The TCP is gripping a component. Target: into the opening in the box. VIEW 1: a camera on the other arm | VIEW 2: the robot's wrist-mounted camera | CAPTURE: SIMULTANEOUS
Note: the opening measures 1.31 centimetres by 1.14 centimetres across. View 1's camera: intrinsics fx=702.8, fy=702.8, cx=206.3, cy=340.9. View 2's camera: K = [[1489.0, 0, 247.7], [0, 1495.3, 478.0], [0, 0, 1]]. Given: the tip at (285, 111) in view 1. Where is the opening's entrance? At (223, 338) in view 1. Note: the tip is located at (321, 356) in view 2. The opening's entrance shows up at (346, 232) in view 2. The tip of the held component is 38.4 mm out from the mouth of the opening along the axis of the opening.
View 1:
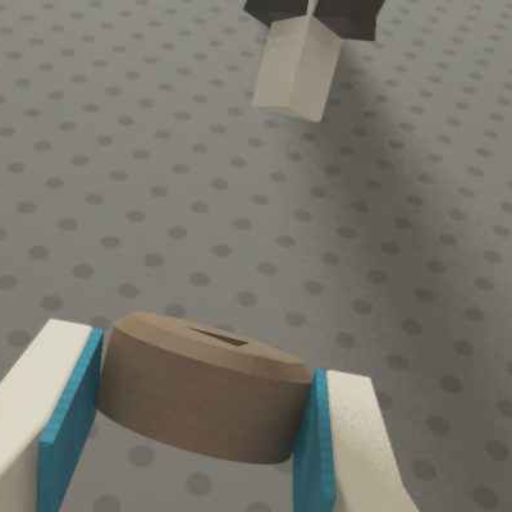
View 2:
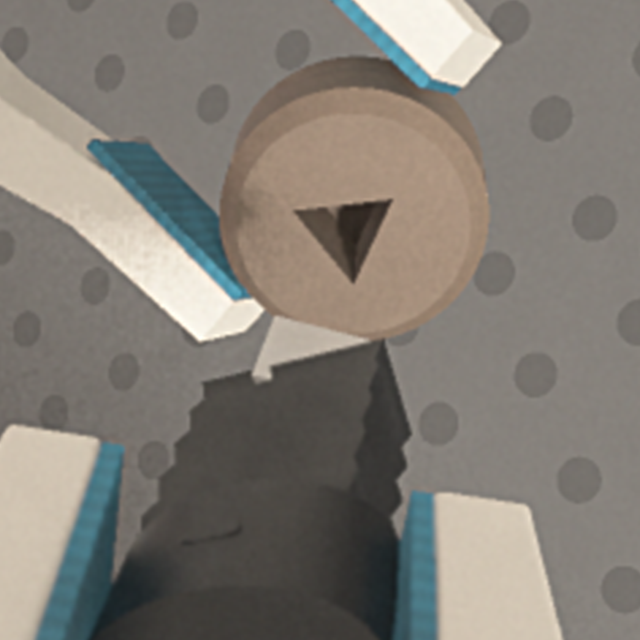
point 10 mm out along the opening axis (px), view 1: (239, 281)
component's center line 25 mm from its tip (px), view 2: (292, 459)
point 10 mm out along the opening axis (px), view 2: (343, 263)
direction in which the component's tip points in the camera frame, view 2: [0.15, -0.45, 0.88]
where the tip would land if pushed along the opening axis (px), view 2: (337, 219)
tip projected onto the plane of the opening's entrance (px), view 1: (220, 338)
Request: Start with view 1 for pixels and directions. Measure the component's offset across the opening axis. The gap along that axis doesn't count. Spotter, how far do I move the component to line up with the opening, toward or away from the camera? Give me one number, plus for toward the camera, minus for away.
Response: -2.1 mm
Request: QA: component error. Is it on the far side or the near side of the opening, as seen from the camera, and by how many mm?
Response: Near side, 2.1 mm
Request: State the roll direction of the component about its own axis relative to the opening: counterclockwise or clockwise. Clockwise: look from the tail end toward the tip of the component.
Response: clockwise
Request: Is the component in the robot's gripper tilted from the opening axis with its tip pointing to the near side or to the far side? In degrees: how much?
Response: 6° to the far side
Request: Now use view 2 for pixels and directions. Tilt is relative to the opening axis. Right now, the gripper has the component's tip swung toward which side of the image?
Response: Right
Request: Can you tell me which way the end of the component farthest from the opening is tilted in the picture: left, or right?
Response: Left
